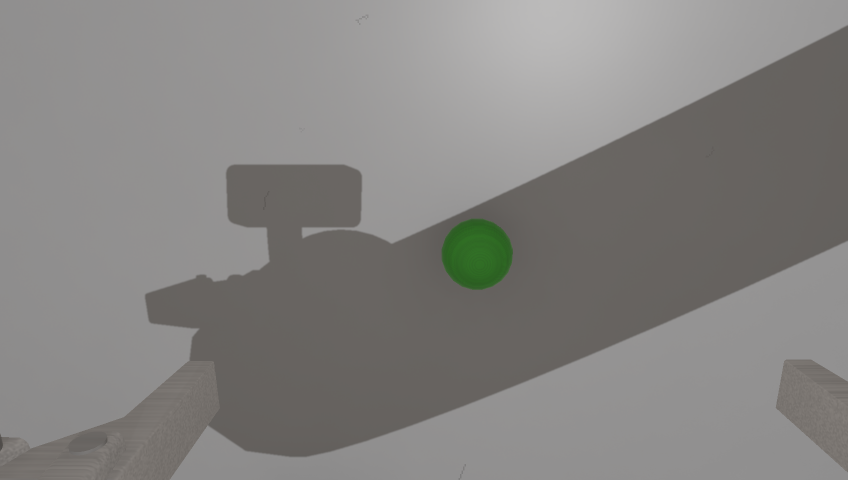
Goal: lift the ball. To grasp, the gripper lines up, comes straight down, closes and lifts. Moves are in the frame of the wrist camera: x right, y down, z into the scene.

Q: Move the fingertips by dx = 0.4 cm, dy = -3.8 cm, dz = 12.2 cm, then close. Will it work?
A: No.

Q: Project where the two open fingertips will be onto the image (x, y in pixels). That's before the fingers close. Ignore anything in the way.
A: (339, 218) and (595, 215)

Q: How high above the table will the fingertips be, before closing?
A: 1.6 cm

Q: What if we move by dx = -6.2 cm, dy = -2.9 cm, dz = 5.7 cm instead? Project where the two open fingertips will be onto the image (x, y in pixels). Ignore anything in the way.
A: (87, 238) and (444, 235)

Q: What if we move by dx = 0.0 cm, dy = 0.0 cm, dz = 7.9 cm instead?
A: (307, 322) and (622, 320)

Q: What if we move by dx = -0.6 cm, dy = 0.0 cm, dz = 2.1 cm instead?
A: (229, 360) and (693, 359)

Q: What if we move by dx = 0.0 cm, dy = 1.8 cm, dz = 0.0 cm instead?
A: (216, 477) and (779, 478)
